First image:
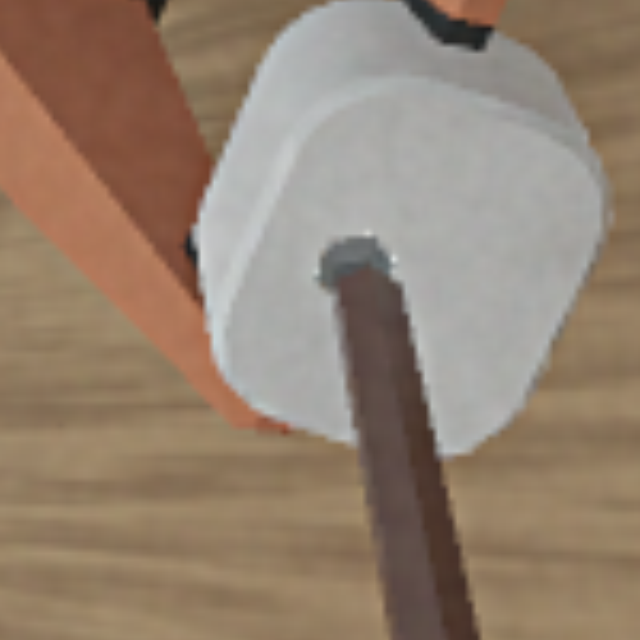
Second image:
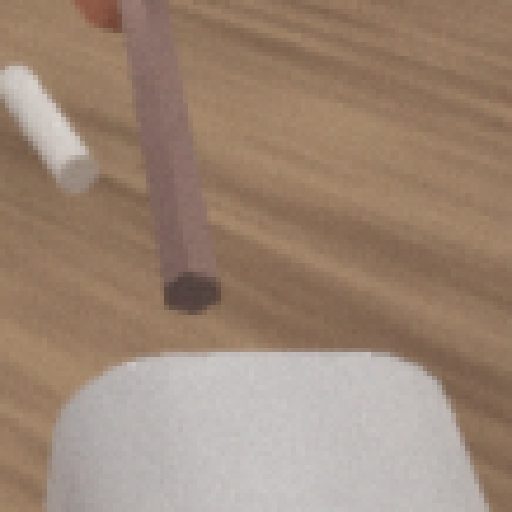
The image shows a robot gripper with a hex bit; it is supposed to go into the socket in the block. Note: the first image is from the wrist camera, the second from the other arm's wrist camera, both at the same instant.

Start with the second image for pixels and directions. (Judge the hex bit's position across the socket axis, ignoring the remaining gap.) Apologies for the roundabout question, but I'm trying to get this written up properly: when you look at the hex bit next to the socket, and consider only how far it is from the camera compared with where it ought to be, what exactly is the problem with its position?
It's too close to the camera
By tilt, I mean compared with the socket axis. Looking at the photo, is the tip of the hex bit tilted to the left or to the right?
To the left.
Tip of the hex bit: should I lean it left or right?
Right.
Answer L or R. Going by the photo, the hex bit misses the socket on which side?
L
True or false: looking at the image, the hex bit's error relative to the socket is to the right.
False
